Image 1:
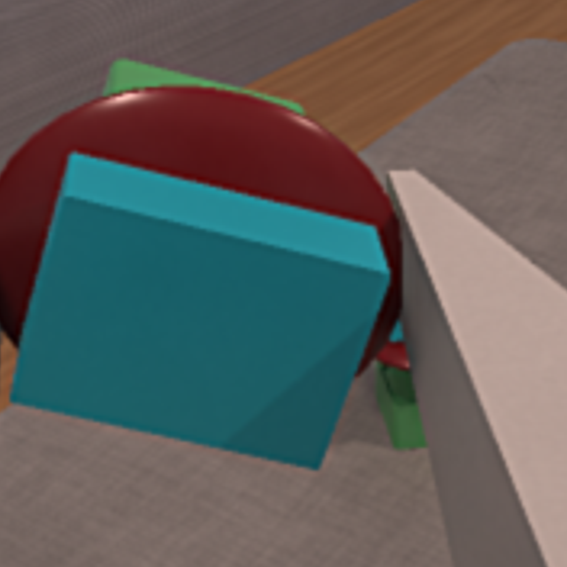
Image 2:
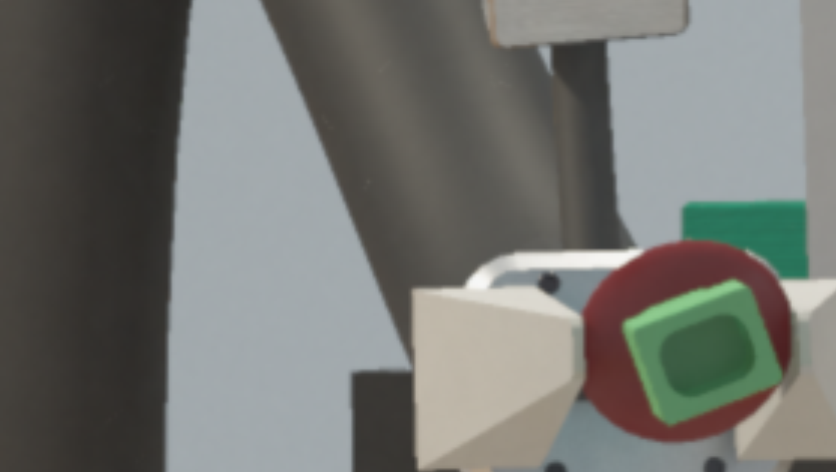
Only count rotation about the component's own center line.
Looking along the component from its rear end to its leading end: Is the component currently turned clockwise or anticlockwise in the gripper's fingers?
Clockwise
